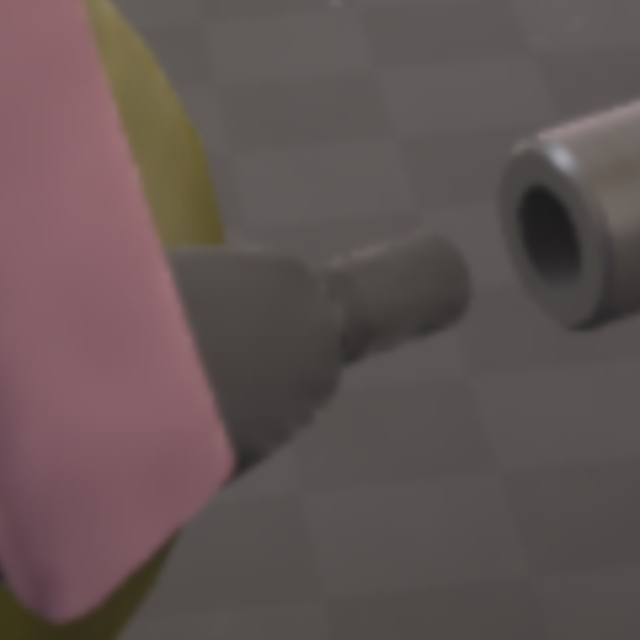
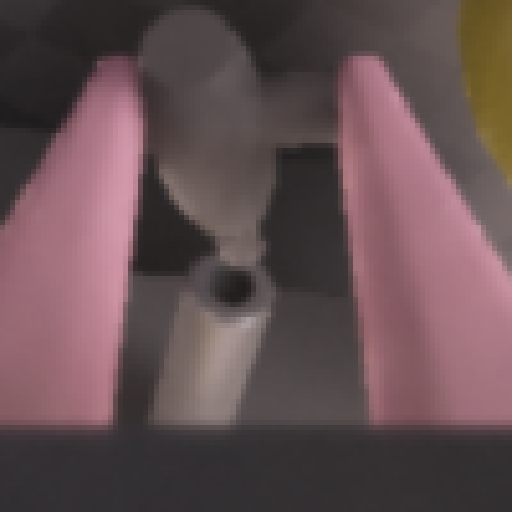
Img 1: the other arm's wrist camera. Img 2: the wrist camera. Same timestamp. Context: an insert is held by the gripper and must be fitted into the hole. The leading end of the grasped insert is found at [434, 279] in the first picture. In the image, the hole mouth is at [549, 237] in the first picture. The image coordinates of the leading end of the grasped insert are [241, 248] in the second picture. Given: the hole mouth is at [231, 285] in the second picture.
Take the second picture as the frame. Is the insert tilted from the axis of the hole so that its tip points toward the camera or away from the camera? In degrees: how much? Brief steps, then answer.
Tip at [241, 248]
30 mm back along its center line: [193, 72]
If it were straight, that would be at [311, 19]
The difference has a component of 68.6 px toward the camera
At about 9.45 px/mm, that's 68.6 / 9.45 = 7.3 mm
Its rear end leans asin(7.3 / 30) = 14° that way, so its tip points away from the camera
Final answer: 14 degrees away
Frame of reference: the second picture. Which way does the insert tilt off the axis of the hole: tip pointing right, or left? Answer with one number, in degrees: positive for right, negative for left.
14
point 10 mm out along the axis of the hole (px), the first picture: [337, 309]
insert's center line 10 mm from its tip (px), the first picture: [265, 339]
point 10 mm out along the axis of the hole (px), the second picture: [251, 219]
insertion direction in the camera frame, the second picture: [-0.18, 0.75, 0.64]
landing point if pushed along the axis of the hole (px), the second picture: [231, 283]
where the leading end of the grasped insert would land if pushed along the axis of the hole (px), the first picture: [549, 240]
